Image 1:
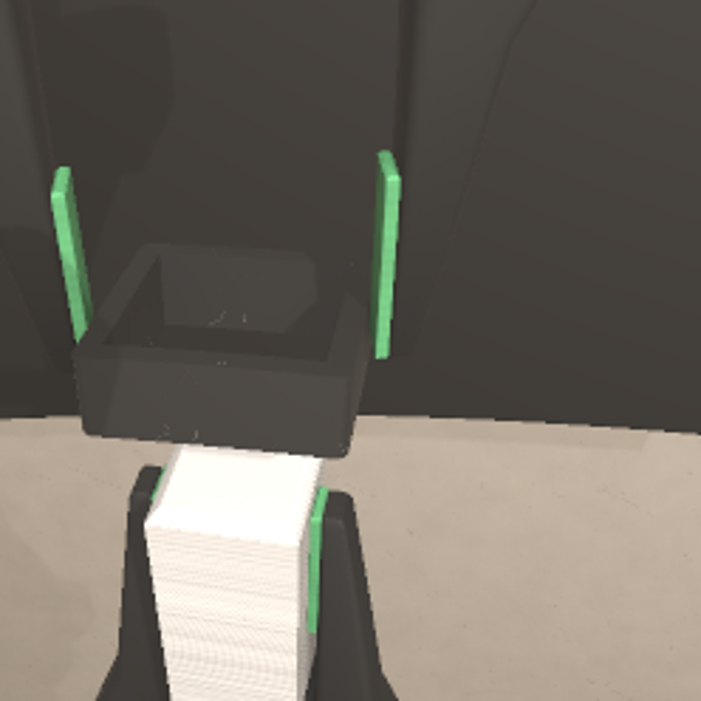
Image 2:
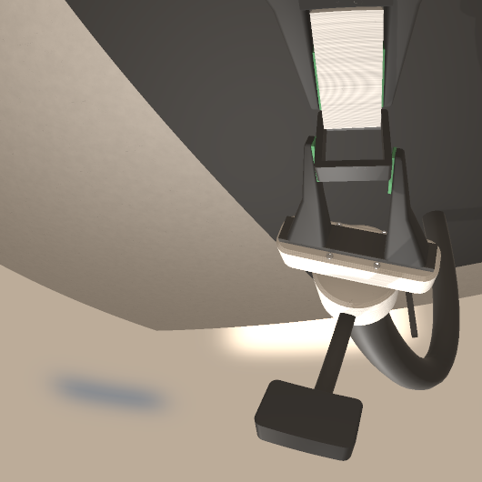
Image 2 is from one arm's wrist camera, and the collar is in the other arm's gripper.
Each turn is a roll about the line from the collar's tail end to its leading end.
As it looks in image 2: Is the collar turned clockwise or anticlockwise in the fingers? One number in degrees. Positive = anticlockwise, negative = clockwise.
+13
